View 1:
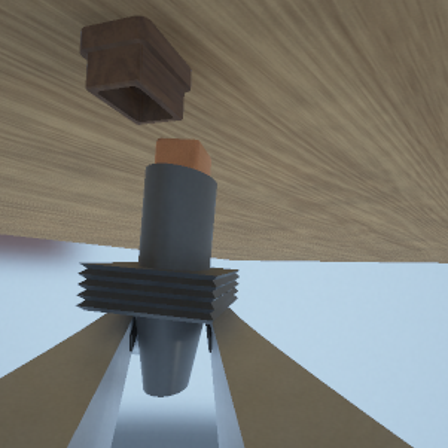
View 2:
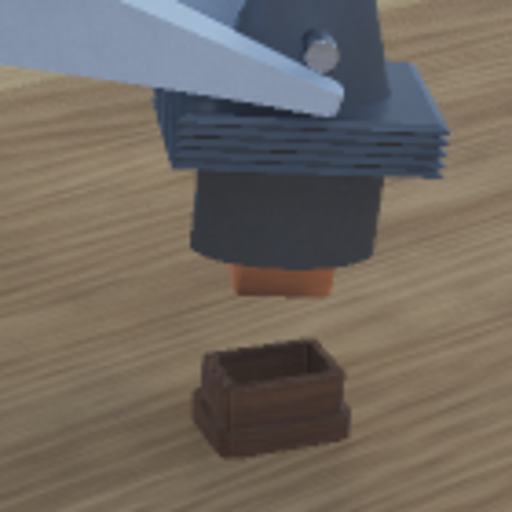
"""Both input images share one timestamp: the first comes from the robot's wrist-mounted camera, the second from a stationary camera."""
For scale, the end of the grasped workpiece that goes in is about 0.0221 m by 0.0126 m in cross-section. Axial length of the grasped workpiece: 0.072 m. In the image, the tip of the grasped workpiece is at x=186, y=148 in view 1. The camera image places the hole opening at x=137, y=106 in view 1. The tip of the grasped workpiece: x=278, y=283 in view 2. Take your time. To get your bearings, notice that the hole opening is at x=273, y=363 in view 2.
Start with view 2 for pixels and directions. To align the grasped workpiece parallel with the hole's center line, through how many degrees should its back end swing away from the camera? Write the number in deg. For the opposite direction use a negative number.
2

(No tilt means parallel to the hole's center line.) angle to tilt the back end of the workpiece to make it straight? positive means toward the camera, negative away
-2°

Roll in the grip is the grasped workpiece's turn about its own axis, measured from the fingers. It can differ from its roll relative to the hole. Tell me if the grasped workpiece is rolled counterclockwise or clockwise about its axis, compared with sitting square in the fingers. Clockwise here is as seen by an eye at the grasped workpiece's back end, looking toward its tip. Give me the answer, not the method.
counterclockwise

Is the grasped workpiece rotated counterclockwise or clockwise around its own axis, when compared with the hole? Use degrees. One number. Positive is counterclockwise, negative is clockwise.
-12

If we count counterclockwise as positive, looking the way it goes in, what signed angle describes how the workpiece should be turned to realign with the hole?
12°

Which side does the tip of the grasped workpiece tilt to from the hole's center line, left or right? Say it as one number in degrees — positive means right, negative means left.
-4

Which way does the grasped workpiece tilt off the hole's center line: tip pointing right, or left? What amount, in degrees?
4° left

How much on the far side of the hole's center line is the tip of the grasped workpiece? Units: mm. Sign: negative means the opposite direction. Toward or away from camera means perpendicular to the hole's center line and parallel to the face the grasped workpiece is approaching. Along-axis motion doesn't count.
15.1

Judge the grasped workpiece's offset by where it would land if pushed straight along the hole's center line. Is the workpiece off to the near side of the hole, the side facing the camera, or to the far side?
far

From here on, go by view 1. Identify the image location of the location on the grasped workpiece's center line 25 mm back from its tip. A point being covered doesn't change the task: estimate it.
x=179, y=231

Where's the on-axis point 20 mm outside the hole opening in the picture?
x=134, y=172

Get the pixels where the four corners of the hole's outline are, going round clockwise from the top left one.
x=94, y=91, x=136, y=85, x=175, y=118, x=138, y=122

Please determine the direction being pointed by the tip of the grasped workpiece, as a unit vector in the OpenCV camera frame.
[0.09, -1.00, -0.05]

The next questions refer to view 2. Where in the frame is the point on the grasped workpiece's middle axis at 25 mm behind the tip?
x=290, y=183

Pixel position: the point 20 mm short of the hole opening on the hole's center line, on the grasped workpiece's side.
x=277, y=281

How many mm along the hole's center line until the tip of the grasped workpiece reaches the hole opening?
12.0 mm

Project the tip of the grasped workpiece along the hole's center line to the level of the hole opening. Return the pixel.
x=275, y=330

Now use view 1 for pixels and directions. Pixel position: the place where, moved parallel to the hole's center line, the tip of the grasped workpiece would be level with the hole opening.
x=187, y=109

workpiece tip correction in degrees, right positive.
-2

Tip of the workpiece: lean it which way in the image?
Left
